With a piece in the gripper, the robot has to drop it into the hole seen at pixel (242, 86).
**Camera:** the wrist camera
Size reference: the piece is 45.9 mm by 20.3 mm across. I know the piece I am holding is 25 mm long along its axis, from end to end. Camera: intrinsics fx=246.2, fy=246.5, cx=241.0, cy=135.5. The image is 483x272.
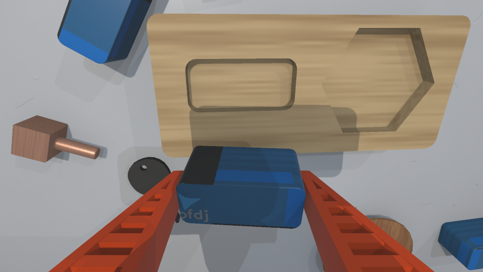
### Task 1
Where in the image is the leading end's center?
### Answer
(244, 165)
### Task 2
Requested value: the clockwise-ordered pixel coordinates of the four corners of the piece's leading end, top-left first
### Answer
(192, 145), (297, 148), (292, 185), (196, 181)
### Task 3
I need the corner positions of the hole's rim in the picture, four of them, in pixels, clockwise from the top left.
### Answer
(184, 59), (297, 58), (293, 110), (188, 112)
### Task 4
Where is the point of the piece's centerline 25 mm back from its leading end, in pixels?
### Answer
(240, 206)
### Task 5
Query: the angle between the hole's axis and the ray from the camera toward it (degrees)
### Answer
11°
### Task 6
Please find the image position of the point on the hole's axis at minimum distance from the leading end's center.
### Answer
(244, 90)
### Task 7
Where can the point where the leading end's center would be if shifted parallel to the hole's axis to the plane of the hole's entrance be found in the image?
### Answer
(242, 155)
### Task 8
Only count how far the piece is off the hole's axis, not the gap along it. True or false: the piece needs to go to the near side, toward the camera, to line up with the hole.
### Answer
True
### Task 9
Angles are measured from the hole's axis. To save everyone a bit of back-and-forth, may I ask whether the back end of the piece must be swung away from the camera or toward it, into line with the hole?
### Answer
Toward
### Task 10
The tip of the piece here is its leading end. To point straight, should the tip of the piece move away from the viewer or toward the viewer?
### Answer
away
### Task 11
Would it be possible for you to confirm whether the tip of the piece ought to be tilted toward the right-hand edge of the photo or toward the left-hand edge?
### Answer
It ought to be tilted toward the left-hand edge.
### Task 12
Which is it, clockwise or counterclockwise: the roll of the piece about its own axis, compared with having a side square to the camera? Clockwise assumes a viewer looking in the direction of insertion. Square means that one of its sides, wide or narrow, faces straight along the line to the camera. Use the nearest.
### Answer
Counterclockwise
